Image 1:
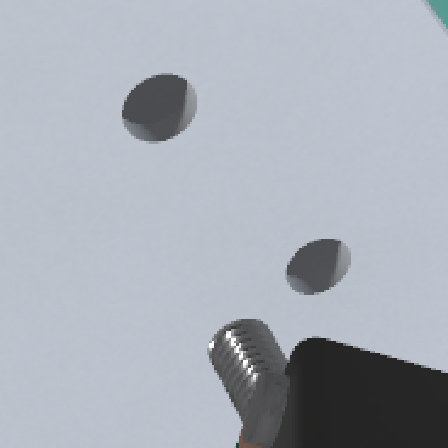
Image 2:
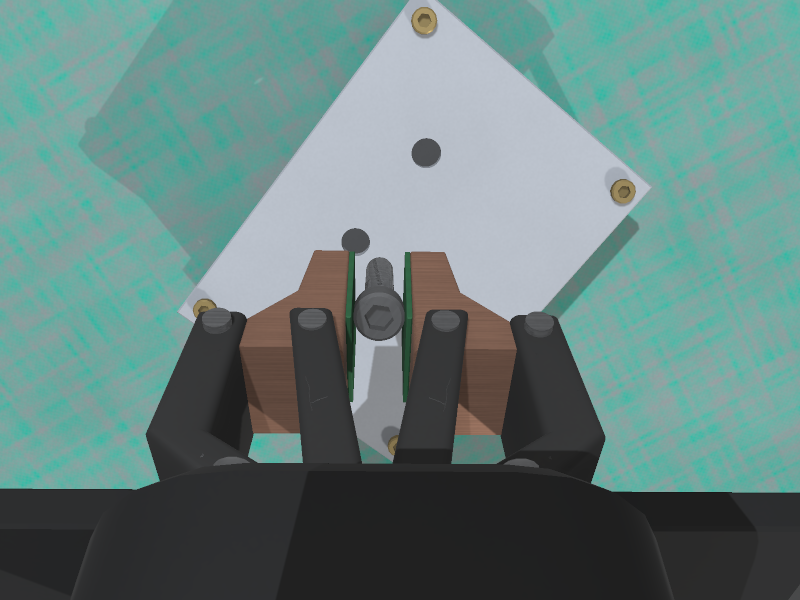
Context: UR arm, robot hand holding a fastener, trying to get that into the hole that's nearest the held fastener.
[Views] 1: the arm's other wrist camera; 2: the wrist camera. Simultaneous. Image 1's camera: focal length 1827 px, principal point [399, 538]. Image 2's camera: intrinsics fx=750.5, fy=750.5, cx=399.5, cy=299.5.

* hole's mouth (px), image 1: [160, 108]
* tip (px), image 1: [239, 343]
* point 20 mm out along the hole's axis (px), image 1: [233, 239]
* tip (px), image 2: [379, 269]
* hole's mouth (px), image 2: [355, 242]
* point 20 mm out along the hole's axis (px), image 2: [352, 262]
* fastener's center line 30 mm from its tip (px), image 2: [379, 312]
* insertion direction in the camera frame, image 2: [-0.02, -0.30, 0.95]
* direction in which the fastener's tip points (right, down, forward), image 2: [-0.02, -0.30, 0.95]
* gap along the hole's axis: 27 mm
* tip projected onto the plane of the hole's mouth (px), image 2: [379, 242]
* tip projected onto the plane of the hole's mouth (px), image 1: [144, 164]
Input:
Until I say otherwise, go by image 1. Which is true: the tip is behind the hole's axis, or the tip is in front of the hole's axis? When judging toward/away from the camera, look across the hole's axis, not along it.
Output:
behind
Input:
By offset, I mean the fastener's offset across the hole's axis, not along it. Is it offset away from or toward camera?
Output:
Away
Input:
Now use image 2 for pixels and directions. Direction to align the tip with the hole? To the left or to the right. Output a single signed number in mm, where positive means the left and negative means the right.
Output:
6
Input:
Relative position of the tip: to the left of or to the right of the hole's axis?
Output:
right
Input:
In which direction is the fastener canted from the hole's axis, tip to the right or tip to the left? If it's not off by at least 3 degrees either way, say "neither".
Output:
neither
